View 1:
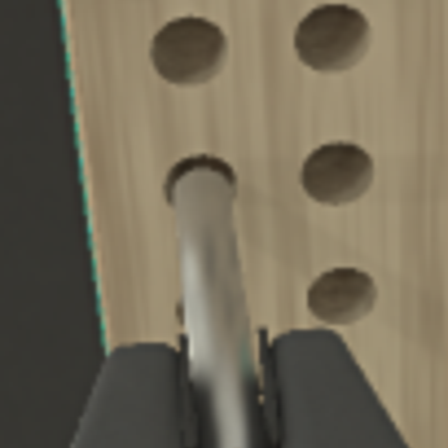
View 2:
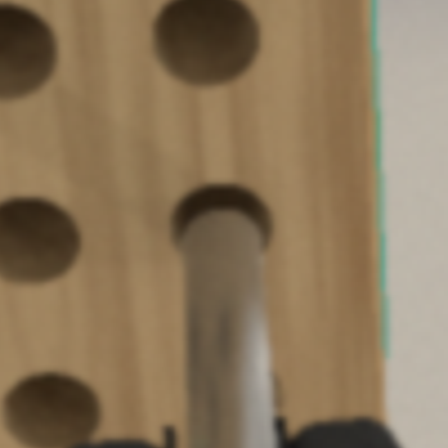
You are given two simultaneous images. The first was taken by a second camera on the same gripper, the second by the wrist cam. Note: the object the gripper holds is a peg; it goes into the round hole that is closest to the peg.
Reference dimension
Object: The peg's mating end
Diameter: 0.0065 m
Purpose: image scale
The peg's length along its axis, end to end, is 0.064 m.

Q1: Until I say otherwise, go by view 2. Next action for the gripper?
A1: It's lined up and straight, so slide it straight in.
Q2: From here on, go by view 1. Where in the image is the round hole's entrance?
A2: (200, 187)
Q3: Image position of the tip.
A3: (201, 193)
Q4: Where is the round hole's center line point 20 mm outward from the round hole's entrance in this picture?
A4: (213, 287)
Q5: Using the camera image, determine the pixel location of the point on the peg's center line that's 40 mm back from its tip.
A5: (229, 420)
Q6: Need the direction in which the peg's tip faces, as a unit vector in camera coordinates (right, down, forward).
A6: [-0.13, -0.54, 0.83]
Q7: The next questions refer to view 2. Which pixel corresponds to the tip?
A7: (222, 244)
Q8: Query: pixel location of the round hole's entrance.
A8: (221, 228)
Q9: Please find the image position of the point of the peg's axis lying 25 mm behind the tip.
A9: (230, 427)
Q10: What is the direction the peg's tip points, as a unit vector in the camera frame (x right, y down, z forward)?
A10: [-0.08, -0.54, 0.84]
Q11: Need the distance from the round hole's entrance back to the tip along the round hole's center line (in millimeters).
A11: 2.0 mm
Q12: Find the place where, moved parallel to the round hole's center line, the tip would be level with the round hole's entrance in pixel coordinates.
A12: (221, 231)
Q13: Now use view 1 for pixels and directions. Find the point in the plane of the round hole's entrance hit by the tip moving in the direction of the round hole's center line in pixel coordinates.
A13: (200, 184)
